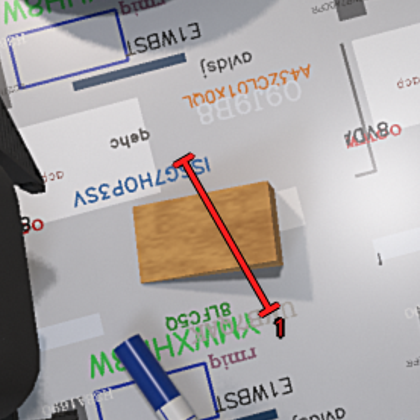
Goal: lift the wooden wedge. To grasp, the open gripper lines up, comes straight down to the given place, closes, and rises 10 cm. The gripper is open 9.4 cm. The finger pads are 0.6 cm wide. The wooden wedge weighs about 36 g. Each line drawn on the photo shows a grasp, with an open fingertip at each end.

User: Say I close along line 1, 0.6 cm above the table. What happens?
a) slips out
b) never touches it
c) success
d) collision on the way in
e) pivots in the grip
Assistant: c
